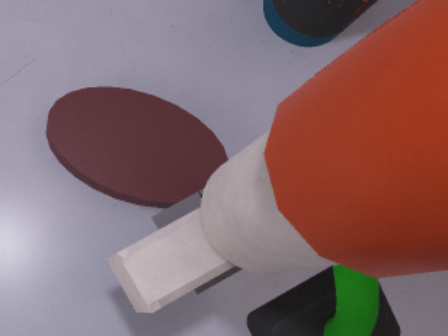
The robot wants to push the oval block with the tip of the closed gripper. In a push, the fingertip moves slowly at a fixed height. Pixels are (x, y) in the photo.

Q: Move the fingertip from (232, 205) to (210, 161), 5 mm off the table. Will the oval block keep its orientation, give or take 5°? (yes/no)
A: no
